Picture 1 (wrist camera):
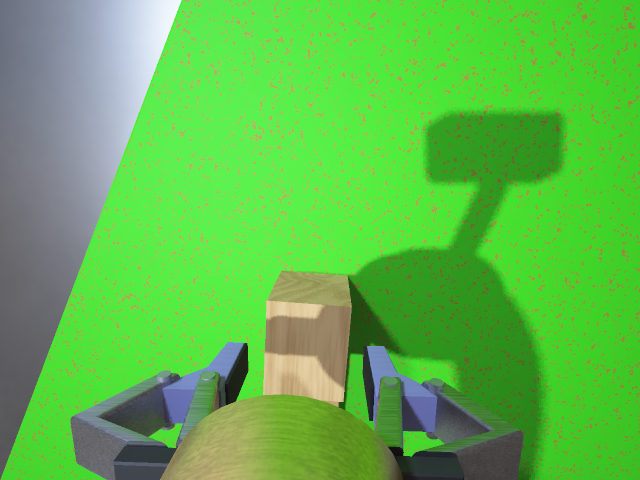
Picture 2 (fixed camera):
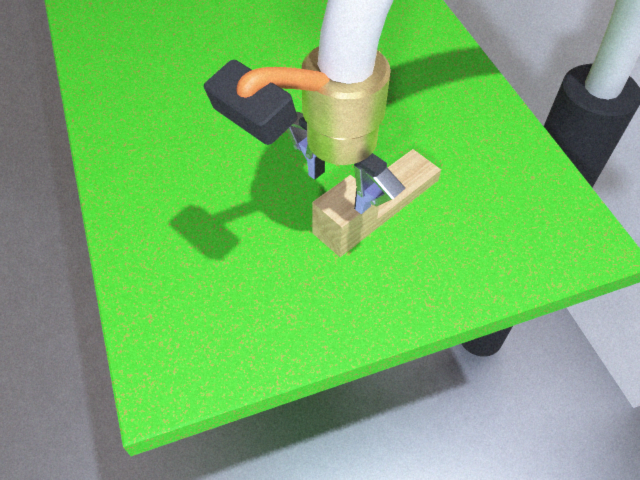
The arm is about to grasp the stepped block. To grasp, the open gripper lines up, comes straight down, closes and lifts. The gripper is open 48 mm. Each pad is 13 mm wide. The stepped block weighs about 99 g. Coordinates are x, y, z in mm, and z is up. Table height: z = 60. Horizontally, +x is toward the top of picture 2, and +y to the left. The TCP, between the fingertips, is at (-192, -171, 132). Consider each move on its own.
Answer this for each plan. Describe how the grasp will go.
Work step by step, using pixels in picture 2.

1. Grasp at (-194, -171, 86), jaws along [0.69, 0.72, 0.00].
Open fingertips: (319, 208) and (356, 236)
Their height above the table: 26 mm
Way in: clear.
The fingers overlap it by 23 mm from their tips.
Width at the pads: 39 mm
Once gripped, the pads press on it head-on.
Weight: about 99 g
Center of mass: (365, 204), 41 mm horizontally from the middle of where it's gripped
The pads can hold that.
Answer: It's held firmly, and lifts cleanly.

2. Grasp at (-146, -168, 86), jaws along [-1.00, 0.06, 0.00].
Open fingertips: (333, 202) and (335, 166)
Their height above the table: 26 mm
Way in: a finger hits the stepped block at (331, 188).
Answer: A finger hits the stepped block on the way in.

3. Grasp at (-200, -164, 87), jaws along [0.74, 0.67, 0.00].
Open fingertips: (313, 211) and (347, 242)
Their height above the table: 27 mm
Way in: clear.
The fingers overlap it by 23 mm from their tips.
Width at the pads: 39 mm
Once gripped, the pads press on it head-on.
Weight: about 99 g
Center of mass: (365, 204), 51 mm horizontally from the middle of where it's gripped
The pads can hold that.
Answer: It's held firmly, and lifts cleanly.

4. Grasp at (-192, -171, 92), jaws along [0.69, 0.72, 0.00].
Open fingertips: (319, 203) and (356, 231)
Their height above the table: 32 mm
Way in: clear.
The fingers overlap it by 18 mm from their tips.
Width at the pads: 40 mm
Once gripped, the pads press on it head-on.
Weight: about 99 g
Center of mass: (365, 204), 39 mm horizontally from the middle of where it's gripped
The pads can hold that.
Answer: It's held firmly, and lifts cleanly.

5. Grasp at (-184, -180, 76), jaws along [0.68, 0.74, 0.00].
Open fingertips: (328, 207) and (365, 233)
Their height above the table: 16 mm
Way in: clear.
The fingers overlap it by 33 mm from their tips.
Width at the pads: 40 mm
Once gripped, the pads press on it about 5° from head-on.
Weight: about 99 g
Center of mass: (365, 204), 27 mm horizontally from the middle of where it's gripped
The pads can hold that.
Answer: It's held firmly, and lifts cleanly.

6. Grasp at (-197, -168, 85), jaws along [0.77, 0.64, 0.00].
Open fingertips: (318, 210) and (351, 241)
Their height above the table: 25 mm
Way in: clear.
The fingers overlap it by 24 mm from their tips.
Width at the pads: 40 mm
Once gripped, the pads press on it head-on.
Weight: about 99 g
Center of mass: (365, 204), 45 mm horizontally from the middle of where it's gripped
The pads can hold that.
Answer: It's held firmly, and lifts cleanly.
